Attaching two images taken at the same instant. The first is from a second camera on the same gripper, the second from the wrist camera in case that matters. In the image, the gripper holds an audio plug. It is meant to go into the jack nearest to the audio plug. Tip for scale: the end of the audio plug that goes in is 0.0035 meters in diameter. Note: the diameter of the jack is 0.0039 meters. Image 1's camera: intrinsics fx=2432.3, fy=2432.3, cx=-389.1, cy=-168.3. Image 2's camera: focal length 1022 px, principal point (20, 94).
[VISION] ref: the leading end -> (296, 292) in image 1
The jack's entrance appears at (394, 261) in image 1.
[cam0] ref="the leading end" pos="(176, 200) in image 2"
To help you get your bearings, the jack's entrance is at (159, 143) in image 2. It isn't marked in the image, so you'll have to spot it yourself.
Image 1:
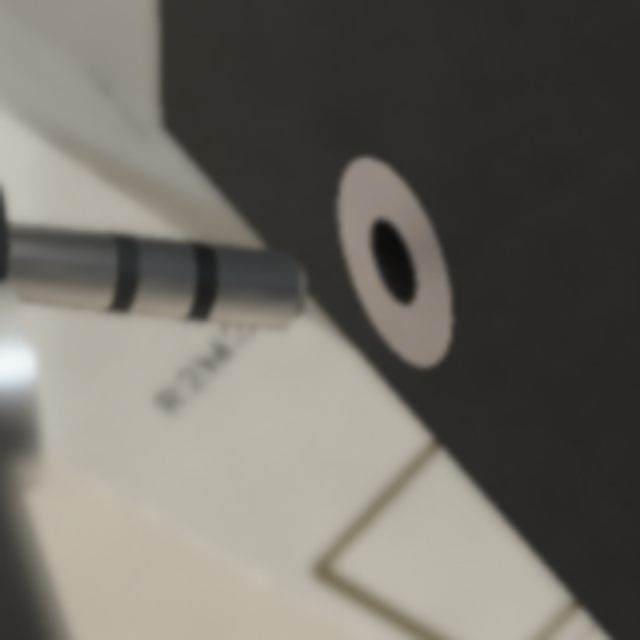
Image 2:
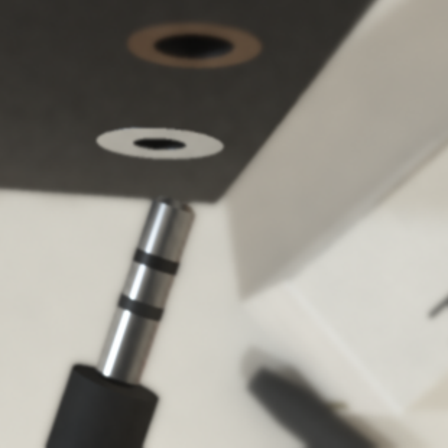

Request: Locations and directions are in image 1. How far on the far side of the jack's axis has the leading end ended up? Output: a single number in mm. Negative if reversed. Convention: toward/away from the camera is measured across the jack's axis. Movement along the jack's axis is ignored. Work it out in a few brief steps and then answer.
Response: Image 1: leading end at (296, 292), jack at (394, 261)
Image 2: leading end at (176, 200), jack at (159, 143)
Let g be the gap along the axis, d the offset away from image 1's camera, and s the offset downward in image 1
s ≈ 0.2 mm
In image 1 it looks 4.4 mm out along the axis: 0.91 g + 0.42 d = 4.4
In image 2 it looks 1.4 mm across the axis (right is positive): 0.6 d + 0.8 s = 1.4
Solving: g = 3.9 mm, d = 2.1 mm
Answer: 2.1

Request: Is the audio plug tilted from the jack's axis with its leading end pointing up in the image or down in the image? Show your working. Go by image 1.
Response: Leading end at (296, 292)
10 mm back along its center line: (75, 268)
If it were straight, that would be at (85, 348)
The difference has a component of 80.3 px up in the image
At about 23.63 px/mm, that's 80.3 / 23.63 = 3.4 mm
Its rear end leans asin(3.4 / 10) = 20° that way, so its leading end points down in the image
Answer: down

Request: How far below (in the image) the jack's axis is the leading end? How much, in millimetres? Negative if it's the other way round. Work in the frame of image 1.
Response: 0.2
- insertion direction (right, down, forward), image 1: [0.96, -0.21, 0.17]
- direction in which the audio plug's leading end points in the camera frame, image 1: [0.99, 0.12, 0.09]
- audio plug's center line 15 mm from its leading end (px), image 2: (111, 394)
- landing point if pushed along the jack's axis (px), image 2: (178, 149)
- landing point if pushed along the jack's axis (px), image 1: (375, 270)

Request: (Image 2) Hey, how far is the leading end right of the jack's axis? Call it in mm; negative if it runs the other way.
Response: 1.4
